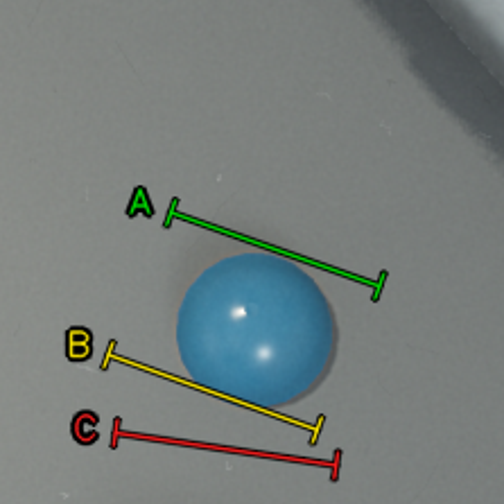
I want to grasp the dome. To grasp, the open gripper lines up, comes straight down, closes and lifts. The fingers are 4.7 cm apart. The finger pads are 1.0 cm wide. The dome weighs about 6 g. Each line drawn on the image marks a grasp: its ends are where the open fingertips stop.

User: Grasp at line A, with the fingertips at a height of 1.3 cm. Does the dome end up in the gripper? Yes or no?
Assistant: No
